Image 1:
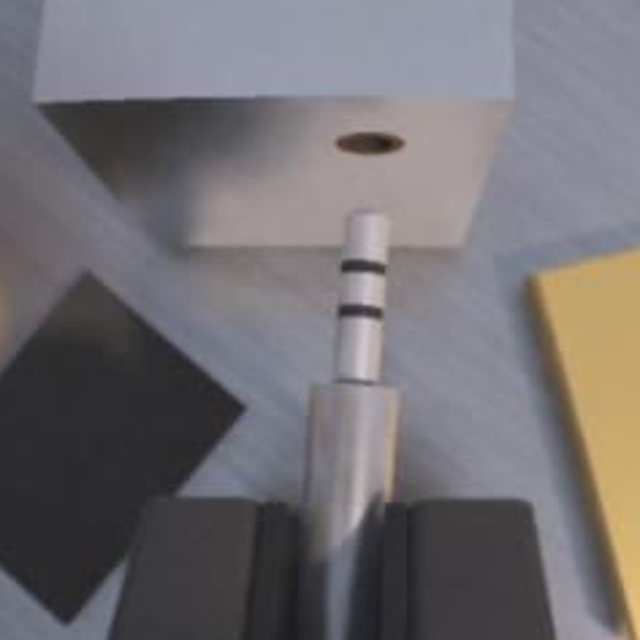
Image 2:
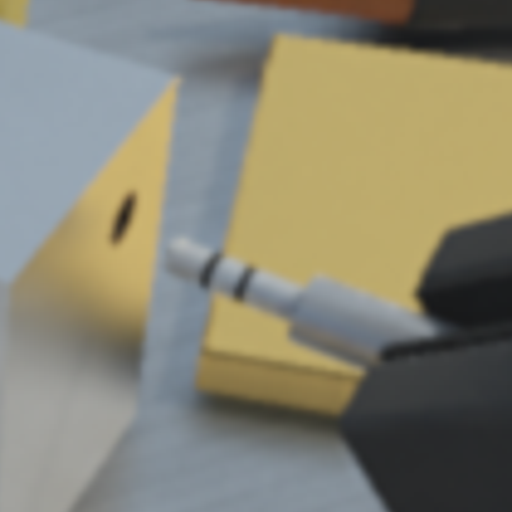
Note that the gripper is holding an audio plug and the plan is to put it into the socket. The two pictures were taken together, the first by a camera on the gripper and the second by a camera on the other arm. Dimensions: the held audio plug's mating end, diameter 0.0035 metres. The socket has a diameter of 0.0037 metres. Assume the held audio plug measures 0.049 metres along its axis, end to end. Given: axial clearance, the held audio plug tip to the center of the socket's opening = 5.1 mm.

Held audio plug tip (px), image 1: [367, 213]
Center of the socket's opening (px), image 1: [370, 143]
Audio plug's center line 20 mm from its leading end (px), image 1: [348, 466]
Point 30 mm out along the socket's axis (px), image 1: [367, 531]
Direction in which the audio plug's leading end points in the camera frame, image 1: [0.06, -0.99, 0.12]
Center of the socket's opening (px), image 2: [123, 218]
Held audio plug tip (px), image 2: [169, 254]
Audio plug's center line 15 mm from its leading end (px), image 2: [314, 312]
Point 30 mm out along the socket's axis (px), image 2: [427, 323]
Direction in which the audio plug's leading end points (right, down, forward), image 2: [-0.83, -0.40, 0.40]
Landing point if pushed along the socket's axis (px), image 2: [120, 237]
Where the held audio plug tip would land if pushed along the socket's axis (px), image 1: [368, 152]
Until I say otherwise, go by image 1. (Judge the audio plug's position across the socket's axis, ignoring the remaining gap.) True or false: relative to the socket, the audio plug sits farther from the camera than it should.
True
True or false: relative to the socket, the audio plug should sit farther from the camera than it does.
False
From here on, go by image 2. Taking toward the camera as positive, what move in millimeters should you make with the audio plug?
1.3 mm
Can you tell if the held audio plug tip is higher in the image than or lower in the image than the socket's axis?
Lower
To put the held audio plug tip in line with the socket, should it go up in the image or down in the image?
Up
